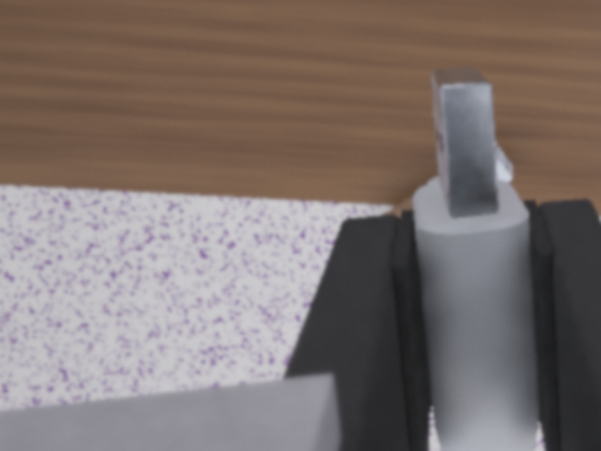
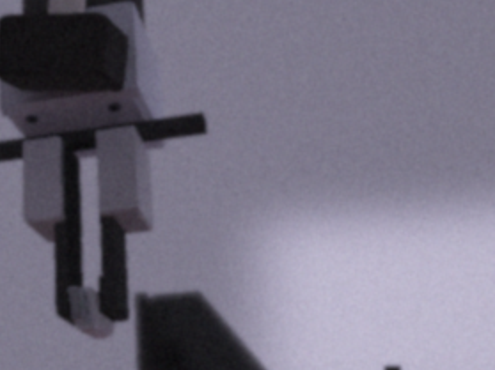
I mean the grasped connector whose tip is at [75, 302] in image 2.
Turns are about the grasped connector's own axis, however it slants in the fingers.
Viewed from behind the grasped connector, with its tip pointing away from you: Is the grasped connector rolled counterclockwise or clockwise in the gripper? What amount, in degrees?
Clockwise, 5°

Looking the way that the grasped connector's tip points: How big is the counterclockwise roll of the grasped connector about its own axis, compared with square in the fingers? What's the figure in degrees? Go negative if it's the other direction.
-5

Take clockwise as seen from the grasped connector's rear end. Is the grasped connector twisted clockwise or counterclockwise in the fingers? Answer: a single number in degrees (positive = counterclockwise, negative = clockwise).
-5

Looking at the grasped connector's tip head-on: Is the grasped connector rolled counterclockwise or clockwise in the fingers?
Counterclockwise
